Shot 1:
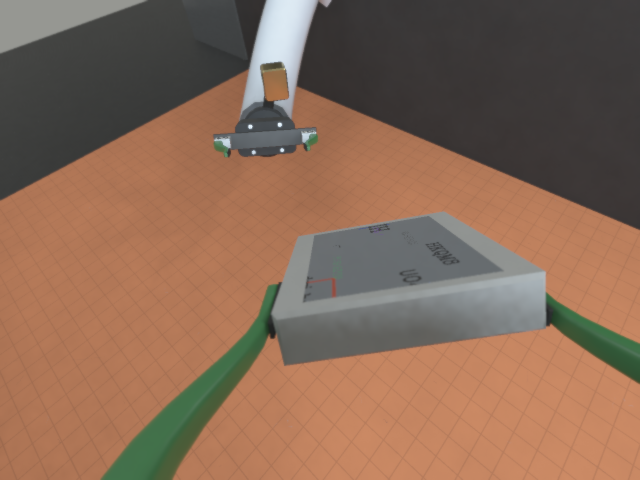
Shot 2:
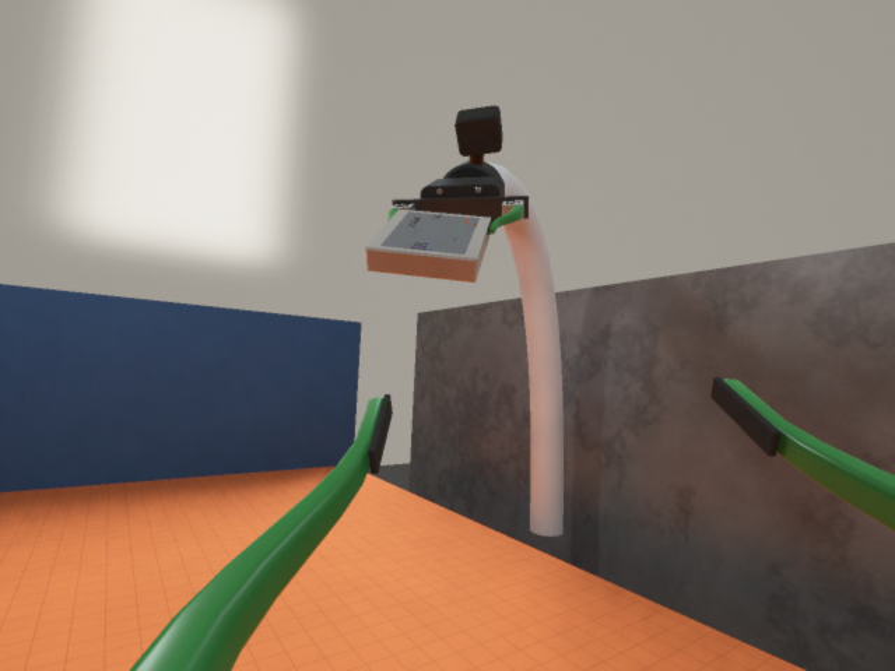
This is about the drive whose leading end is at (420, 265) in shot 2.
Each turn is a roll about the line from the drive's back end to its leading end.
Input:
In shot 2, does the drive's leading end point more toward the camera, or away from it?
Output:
toward

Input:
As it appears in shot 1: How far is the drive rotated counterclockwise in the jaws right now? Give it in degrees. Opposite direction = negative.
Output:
7

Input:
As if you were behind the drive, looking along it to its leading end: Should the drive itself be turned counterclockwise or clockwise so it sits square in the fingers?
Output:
clockwise
